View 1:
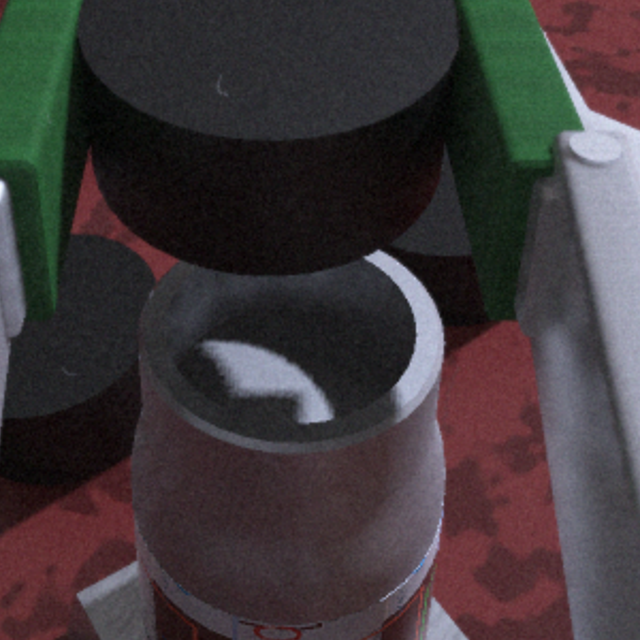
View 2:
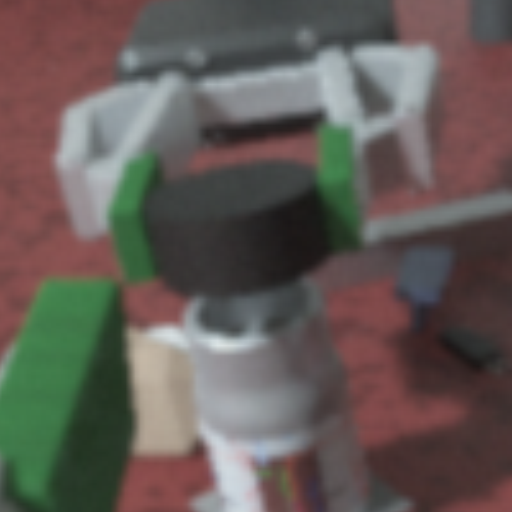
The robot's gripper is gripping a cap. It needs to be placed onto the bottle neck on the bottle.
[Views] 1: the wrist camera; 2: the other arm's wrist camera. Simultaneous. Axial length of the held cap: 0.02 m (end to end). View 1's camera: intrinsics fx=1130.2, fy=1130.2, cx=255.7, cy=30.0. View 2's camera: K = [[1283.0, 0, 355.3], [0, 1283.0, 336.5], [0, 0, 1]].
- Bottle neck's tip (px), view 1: (290, 322)
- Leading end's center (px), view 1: (267, 144)
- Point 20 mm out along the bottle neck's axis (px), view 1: (293, 194)
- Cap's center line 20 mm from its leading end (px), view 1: (268, 13)
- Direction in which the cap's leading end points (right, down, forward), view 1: [0.00, 0.81, 0.59]
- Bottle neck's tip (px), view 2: (253, 306)
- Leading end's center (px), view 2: (247, 264)
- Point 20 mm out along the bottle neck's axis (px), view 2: (237, 238)
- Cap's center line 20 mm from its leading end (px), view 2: (231, 187)
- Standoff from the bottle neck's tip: 18 mm
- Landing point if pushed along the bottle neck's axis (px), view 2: (261, 327)
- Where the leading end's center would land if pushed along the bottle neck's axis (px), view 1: (266, 256)
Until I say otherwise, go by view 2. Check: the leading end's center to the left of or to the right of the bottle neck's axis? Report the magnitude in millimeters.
Right, 1 mm
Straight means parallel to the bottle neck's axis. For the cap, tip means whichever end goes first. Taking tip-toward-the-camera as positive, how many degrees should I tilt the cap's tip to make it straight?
-6 degrees
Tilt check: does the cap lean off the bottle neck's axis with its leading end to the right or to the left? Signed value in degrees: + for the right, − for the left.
-1
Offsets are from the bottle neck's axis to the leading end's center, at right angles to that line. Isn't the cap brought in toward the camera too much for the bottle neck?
Yes
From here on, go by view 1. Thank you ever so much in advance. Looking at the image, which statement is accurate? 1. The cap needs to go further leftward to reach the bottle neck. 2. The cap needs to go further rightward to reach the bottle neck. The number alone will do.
2
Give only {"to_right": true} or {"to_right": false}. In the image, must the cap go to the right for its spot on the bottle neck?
{"to_right": true}
